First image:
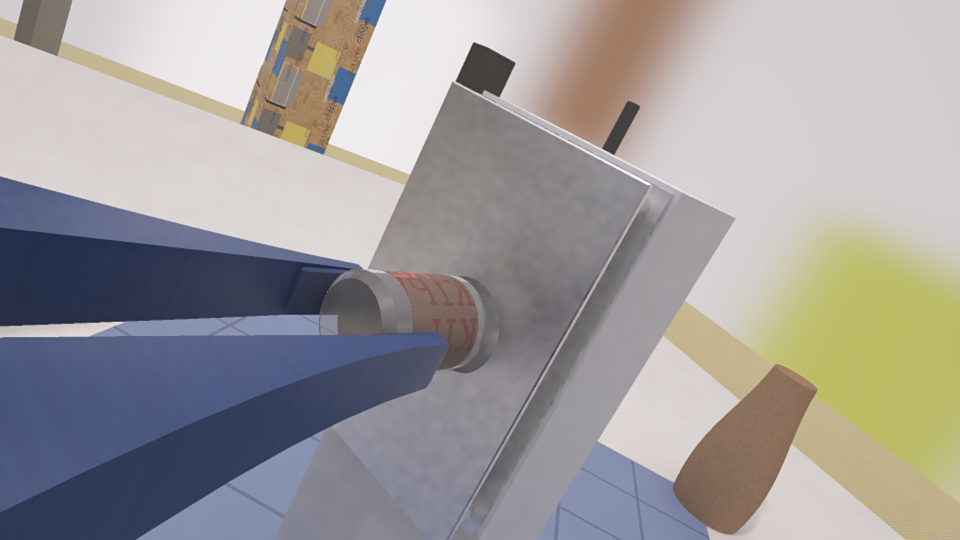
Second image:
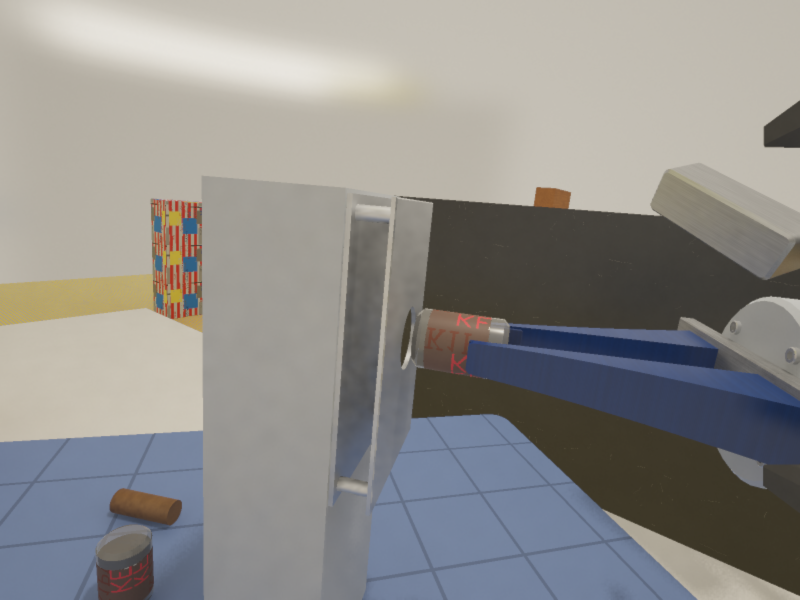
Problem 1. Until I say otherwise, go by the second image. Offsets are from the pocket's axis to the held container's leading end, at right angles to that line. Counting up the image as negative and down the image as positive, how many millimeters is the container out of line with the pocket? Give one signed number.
-1.0 mm
